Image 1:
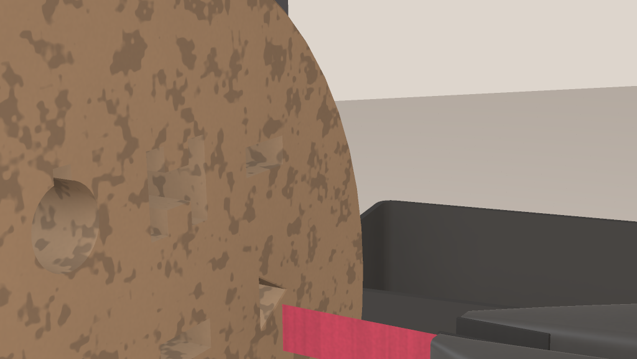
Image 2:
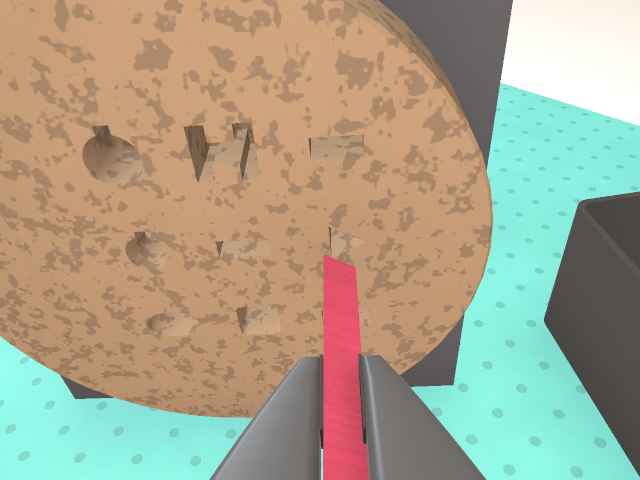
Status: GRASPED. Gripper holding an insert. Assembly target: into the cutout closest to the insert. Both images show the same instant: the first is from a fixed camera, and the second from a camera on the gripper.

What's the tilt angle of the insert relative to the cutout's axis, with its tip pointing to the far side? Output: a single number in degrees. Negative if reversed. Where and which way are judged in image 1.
0
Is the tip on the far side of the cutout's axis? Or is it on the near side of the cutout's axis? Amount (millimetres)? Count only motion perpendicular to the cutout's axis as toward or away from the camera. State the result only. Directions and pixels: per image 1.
0.7 mm to the near side
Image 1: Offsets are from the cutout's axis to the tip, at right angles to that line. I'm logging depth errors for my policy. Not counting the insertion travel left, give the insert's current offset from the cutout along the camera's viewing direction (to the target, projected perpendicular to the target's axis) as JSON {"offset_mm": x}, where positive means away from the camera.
{"offset_mm": -0.7}
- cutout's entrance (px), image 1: (269, 299)
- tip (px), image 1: (290, 323)
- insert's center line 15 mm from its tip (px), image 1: (355, 336)
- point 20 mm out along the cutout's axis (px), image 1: (355, 316)
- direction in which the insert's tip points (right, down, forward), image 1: [-0.86, -0.10, 0.50]
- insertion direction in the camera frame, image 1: [-0.86, -0.11, 0.50]
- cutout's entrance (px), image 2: (342, 243)
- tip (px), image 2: (334, 268)
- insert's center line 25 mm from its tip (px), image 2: (336, 340)
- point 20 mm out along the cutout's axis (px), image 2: (344, 295)
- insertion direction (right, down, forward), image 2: [0.01, -0.65, 0.76]
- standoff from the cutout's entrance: 6.4 mm
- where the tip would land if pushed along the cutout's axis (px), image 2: (334, 252)
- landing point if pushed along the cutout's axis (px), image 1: (263, 317)
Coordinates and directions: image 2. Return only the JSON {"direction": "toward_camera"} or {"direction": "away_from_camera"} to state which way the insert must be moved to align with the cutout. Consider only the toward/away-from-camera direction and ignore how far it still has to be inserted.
{"direction": "toward_camera"}
